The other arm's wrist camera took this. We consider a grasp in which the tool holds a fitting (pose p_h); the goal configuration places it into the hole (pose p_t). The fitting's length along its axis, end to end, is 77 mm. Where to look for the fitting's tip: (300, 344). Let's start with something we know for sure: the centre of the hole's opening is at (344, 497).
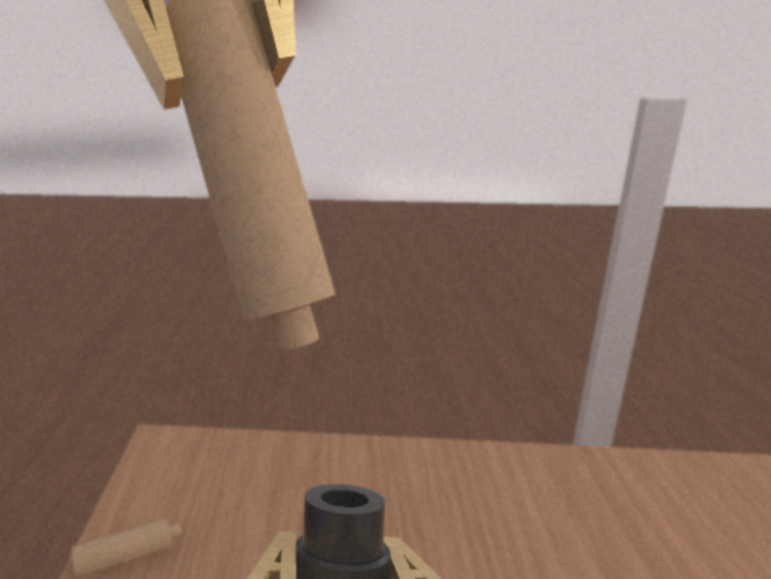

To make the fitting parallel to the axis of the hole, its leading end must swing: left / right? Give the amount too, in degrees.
left, 18 degrees
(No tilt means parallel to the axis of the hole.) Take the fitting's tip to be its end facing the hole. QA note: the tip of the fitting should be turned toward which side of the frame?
Left
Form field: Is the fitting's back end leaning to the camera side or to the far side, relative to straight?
The back end leans 2° to the camera side.
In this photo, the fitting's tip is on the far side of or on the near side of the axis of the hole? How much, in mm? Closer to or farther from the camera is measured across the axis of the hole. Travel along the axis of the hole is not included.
far side, 2.9 mm
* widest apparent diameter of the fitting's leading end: 38 px
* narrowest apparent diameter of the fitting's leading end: 4 px
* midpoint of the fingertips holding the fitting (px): (227, 83)
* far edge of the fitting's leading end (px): (300, 341)
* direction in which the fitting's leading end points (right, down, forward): [0.27, 0.96, -0.04]
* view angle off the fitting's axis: 84 degrees
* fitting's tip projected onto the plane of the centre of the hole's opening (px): (294, 489)
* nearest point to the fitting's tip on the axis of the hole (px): (349, 348)
